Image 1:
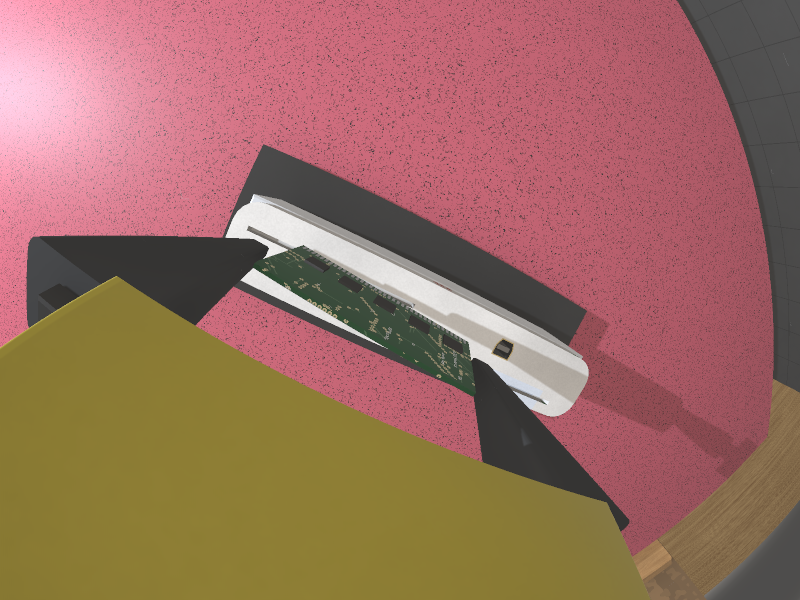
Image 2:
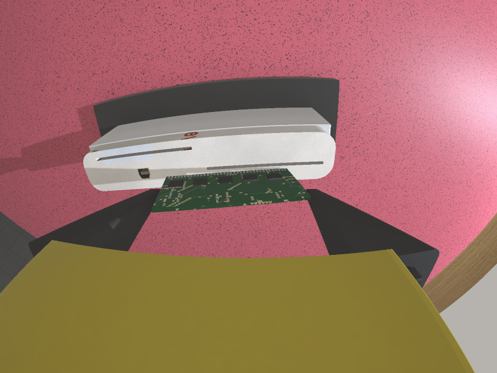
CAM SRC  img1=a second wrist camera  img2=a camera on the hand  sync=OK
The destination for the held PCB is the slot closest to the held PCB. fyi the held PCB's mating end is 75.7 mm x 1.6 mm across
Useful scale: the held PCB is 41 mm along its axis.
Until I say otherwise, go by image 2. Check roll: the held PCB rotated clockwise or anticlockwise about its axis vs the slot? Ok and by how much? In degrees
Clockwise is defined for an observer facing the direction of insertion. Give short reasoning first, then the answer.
Across its leading end, its midline runs from (169, 177) to (284, 169)
Matched to the slot, that would run from (169, 180) to (284, 166)
So it's rolled about 3° clockwise
Answer: 3° clockwise
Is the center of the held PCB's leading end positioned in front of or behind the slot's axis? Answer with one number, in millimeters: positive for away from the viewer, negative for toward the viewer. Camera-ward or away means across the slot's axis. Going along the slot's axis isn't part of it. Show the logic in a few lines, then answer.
Leading end at (227, 173), slot at (265, 165)
Gap along the axis ≈ 7.2 mm
Pushed straight in, it lands at (228, 167)
Its miss has a component of 2.6 px away from the viewer
Scale that way ≈ 1.39 px/mm
Offset = 2.6 / 1.39 = 1.9 mm
Answer: +1.9
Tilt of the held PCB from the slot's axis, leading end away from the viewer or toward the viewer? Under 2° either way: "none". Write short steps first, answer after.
If it were straight, the held PCB would be seen about 29° from end-on
It's seen about 21° from end-on
Its tail end leans 29 - 21 = 8° toward the viewer, so its leading end points away from the viewer
Answer: away
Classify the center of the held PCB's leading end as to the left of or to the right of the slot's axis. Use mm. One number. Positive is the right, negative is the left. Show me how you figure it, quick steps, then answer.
Leading end at (227, 173), slot at (265, 165)
Gap along the axis ≈ 7.2 mm
Pushed straight in, it lands at (228, 167)
Its miss has a component of 37.8 px to the left
Scale that way ≈ 1.57 px/mm
Offset = 37.8 / 1.57 = 24.1 mm
Answer: -24.1
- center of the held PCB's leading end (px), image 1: (384, 295)
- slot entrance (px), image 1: (329, 266)
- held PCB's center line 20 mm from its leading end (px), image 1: (375, 309)
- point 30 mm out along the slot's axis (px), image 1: (319, 278)
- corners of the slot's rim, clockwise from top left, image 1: (251, 226), (412, 303), (410, 307), (249, 231)
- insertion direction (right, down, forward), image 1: [-0.08, -0.23, 0.97]
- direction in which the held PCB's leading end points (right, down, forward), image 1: [0.11, -0.27, 0.96]
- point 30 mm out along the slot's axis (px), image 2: (269, 191)
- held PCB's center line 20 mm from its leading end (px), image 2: (229, 186)
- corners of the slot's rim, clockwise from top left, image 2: (208, 167), (321, 161), (321, 164), (208, 169)
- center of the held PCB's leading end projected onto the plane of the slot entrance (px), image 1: (384, 291)
